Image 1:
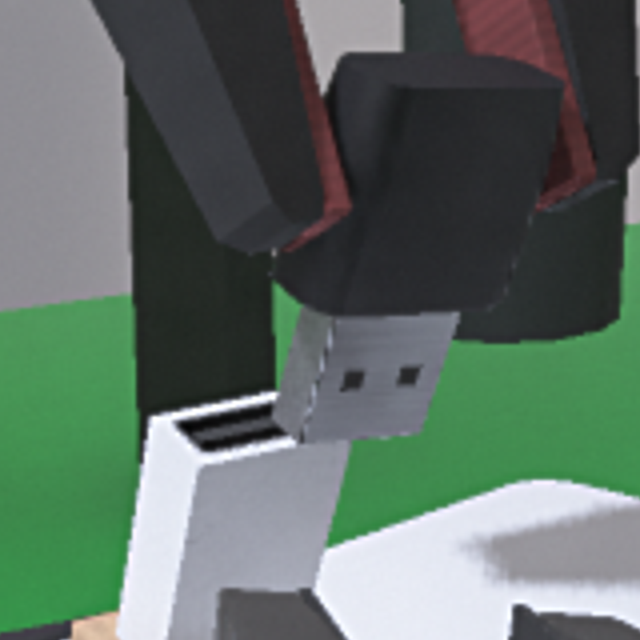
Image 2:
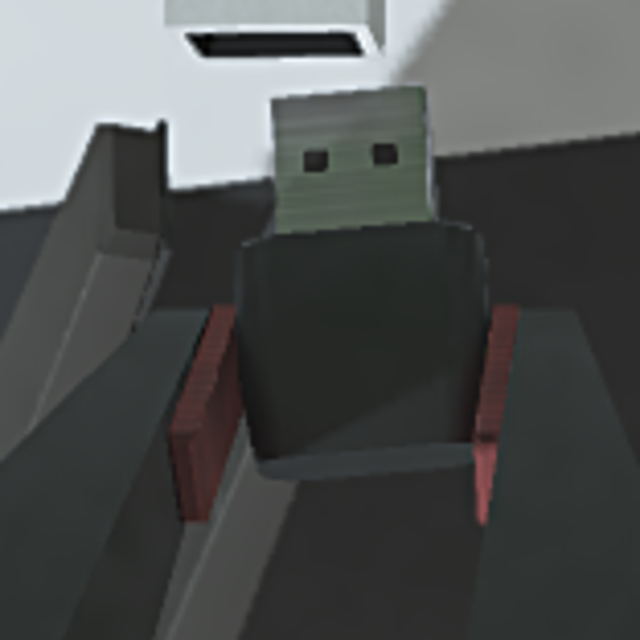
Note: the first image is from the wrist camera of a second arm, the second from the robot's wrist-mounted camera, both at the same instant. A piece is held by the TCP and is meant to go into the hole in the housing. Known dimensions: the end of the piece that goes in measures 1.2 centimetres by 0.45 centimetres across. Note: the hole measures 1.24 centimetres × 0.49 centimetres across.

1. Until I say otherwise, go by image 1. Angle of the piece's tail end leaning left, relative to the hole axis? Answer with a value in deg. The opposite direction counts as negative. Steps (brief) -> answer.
Leading end at [345, 427]
20 mm back along its center line: [416, 193]
If it were straight, that would be at [401, 199]
The difference has a component of 13.9 px right
At about 13.94 px/mm, that's 13.9 / 13.94 = 1.0 mm
Its tail end leans asin(1.0 / 20) = 3° that way, so its leading end points left
Answer: -3
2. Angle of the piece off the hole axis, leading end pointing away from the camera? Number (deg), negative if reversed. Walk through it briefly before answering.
Leading end at [345, 427]
20 mm back along its center line: [416, 193]
If it were straight, that would be at [401, 199]
The difference has a component of 9.9 px away from the camera
At about 5.42 px/mm, that's 9.9 / 5.42 = 1.8 mm
Its tail end leans asin(1.8 / 20) = 5° that way, so its leading end points toward the camera
Answer: -5
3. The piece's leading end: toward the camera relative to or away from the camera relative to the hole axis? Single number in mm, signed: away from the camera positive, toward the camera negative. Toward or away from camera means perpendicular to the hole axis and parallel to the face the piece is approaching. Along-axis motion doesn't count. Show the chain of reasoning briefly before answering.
Image 1: leading end at [345, 427], hole at [252, 424]
Image 2: leading end at [350, 100], hole at [276, 44]
Let g be the gap along the axis, d the offset away from image 1's camera, and s the offset to the right in image 1
s ≈ 7.4 mm
In image 1 it looks 1.2 mm out along the axis: 0.85 g + 0.52 d - 0.02 s = 1.2
In image 2 it looks 3.9 mm out along the axis: 0.93 g - 0.32 d + 0.16 s = 3.9
Solving: g = 2.4 mm, d = -1.4 mm
Answer: -1.4
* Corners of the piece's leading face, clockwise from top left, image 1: [268, 419], [389, 408], [421, 435], [298, 447]
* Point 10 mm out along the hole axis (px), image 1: [273, 319]
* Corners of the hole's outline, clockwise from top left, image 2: [187, 33], [350, 31], [362, 55], [203, 57]
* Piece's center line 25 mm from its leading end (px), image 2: [369, 407]
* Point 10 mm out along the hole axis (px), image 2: [270, 170]
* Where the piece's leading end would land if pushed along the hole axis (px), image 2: [351, 71]
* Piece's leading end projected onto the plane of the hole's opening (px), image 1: [339, 451]
